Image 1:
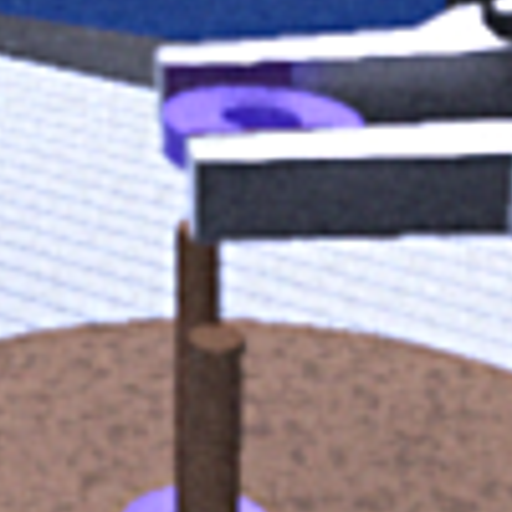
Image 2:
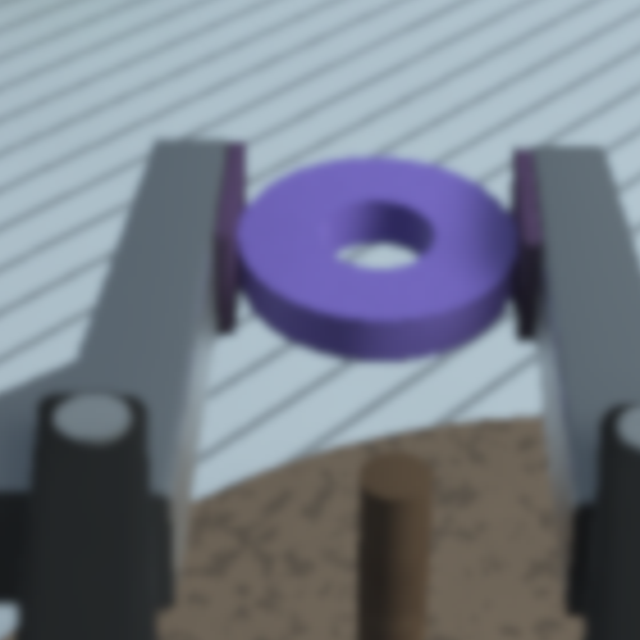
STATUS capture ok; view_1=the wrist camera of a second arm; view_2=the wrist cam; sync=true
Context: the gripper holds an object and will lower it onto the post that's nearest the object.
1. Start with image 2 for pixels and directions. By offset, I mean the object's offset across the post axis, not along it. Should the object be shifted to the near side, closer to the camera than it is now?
No
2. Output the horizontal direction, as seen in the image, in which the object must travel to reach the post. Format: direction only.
right
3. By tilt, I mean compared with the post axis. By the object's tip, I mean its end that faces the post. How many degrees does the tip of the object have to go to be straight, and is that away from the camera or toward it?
3°, toward the camera
